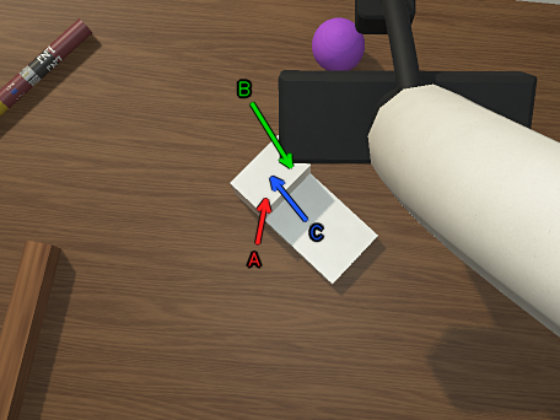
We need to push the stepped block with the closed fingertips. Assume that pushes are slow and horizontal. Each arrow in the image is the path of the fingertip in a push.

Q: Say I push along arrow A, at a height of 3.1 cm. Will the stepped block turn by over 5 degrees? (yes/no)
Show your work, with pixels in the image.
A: The push goes from (257, 242) to (265, 200).
In the image, it goes mostly up.
The center of mass is at (289, 197). Projected to the push's height, it's at (289, 192).
The push's line passes left of the center of mass.
Pushing up, left of the center of mass, turns it clockwise.
Answer: yes
